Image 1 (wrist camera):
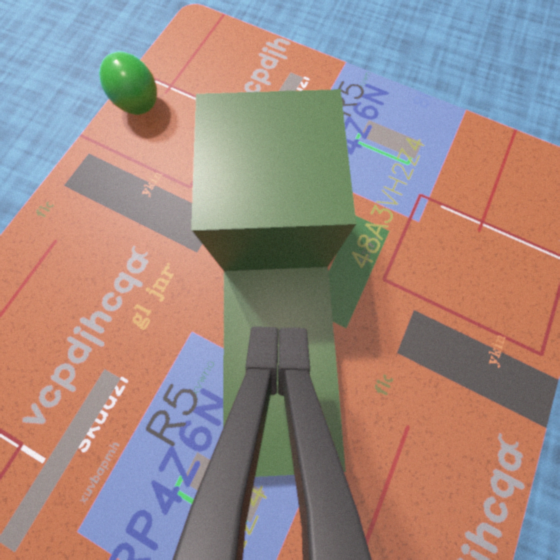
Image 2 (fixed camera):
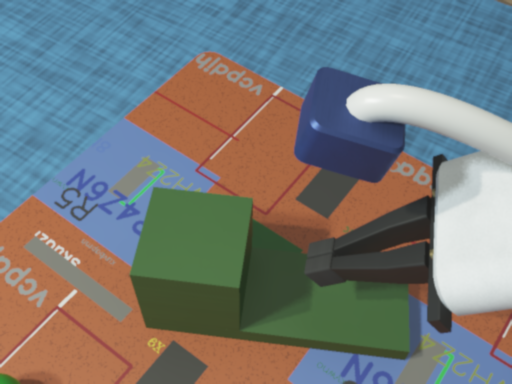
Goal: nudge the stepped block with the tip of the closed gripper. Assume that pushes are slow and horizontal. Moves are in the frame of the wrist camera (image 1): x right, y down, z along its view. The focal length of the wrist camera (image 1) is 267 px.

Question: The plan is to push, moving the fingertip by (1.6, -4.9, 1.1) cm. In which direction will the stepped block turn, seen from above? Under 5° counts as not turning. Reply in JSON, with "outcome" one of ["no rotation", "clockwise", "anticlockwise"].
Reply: {"outcome": "anticlockwise"}
